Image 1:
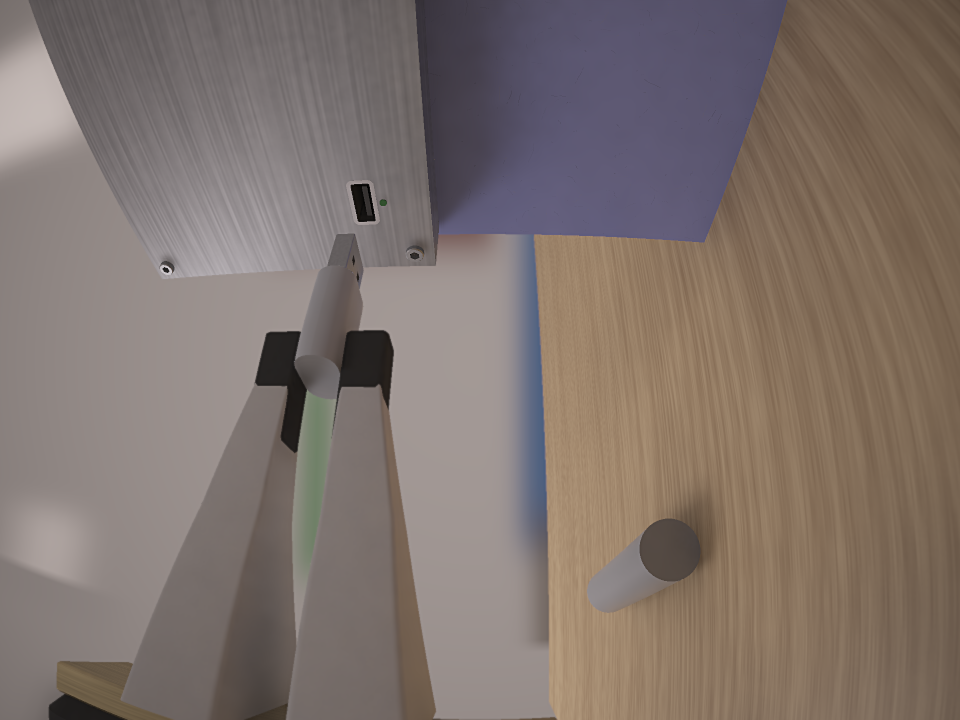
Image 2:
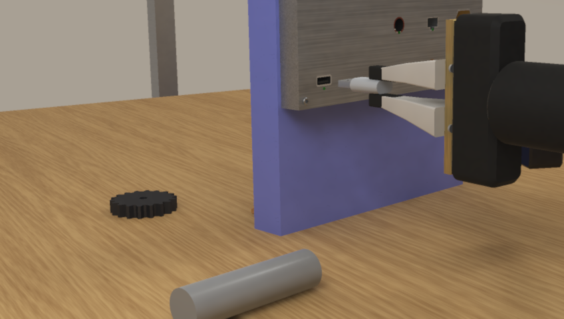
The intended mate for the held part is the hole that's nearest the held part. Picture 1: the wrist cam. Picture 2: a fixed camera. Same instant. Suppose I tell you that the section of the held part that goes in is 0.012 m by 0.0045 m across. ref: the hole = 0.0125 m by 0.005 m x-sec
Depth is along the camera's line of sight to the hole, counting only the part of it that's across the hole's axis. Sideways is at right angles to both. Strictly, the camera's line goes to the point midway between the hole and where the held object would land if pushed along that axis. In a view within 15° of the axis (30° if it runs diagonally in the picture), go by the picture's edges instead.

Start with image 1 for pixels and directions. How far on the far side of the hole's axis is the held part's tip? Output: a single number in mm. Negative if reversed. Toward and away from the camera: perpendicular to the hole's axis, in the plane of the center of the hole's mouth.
0.1
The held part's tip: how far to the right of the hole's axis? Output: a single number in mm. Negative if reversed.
0.1
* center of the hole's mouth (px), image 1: (363, 203)
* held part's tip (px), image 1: (350, 252)
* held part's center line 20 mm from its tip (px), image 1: (334, 318)
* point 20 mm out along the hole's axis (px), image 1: (349, 254)
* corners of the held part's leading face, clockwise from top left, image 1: (336, 233), (355, 232), (364, 270), (346, 270)
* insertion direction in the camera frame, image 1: [0.00, -0.82, 0.57]
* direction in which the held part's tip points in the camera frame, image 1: [0.00, -0.82, 0.57]
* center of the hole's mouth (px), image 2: (323, 80)
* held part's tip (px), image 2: (344, 82)
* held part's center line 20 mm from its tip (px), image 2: (367, 85)
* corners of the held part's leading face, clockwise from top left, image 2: (337, 80), (350, 78), (350, 85), (337, 87)
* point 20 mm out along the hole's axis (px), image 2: (345, 82)
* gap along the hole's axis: 19.0 mm
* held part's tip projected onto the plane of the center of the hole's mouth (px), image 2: (323, 80)
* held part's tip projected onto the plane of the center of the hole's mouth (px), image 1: (363, 203)
